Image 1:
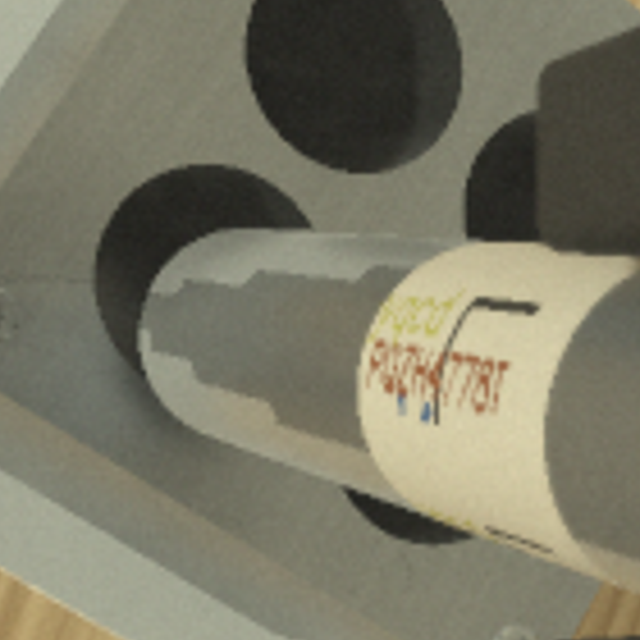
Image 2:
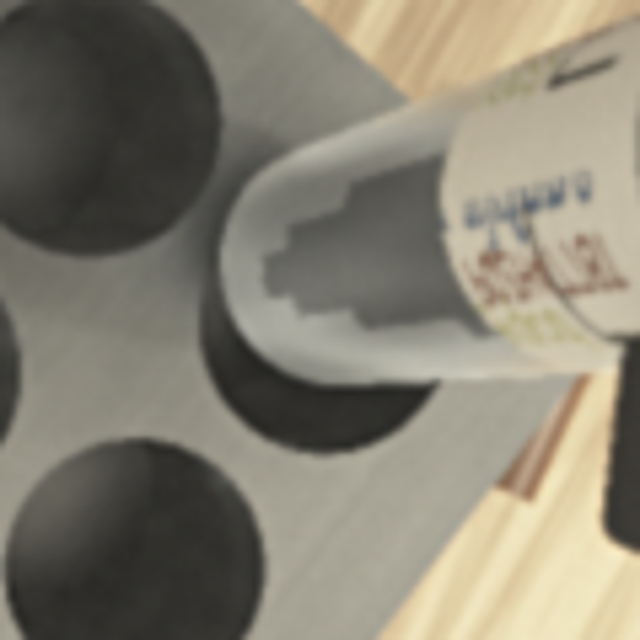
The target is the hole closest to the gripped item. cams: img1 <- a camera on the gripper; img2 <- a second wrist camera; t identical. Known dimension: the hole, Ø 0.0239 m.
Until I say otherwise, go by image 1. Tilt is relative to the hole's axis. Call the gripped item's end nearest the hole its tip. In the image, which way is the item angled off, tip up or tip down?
Tip up
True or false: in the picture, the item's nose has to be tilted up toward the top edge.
False
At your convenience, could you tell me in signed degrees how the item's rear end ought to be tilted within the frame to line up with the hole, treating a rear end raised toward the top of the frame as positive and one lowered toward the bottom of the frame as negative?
+6°
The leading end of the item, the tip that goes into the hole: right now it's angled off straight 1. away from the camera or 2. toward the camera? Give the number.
1
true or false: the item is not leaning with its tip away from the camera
false
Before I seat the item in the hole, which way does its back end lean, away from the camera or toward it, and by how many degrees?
Toward the camera, by 2 degrees.
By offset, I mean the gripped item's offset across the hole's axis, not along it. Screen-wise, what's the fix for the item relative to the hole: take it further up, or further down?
Take it further up on the screen.
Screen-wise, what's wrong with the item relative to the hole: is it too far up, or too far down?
It's too far down on the screen.
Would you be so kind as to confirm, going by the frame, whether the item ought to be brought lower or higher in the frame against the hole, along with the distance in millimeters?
Higher, 5.6 mm
